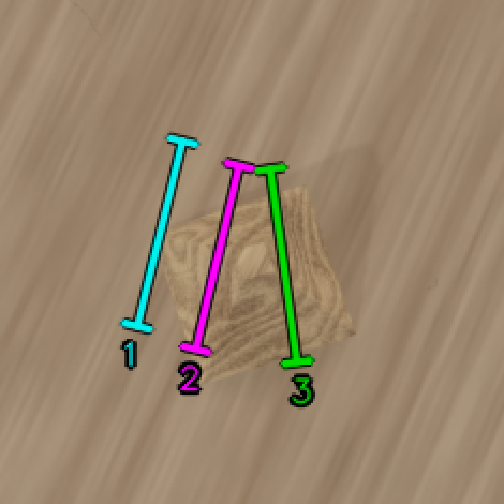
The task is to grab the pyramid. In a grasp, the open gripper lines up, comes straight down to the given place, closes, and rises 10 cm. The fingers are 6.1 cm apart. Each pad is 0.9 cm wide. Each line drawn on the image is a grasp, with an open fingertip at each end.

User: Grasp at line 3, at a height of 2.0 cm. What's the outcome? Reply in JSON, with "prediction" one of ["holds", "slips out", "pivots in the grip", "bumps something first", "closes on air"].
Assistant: {"prediction": "slips out"}
